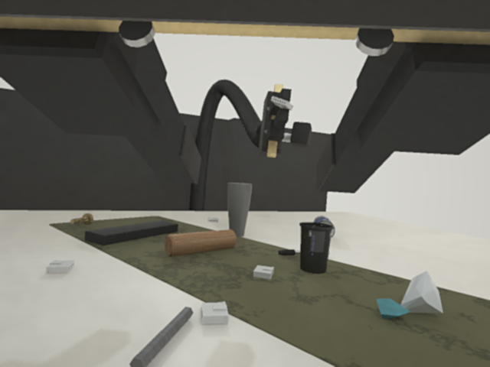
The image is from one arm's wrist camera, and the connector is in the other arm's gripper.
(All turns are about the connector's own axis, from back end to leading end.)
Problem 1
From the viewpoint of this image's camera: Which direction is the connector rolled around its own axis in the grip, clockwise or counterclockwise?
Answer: clockwise
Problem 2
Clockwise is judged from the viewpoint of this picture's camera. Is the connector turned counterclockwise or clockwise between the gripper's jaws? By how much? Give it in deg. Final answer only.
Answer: 20.3 degrees clockwise
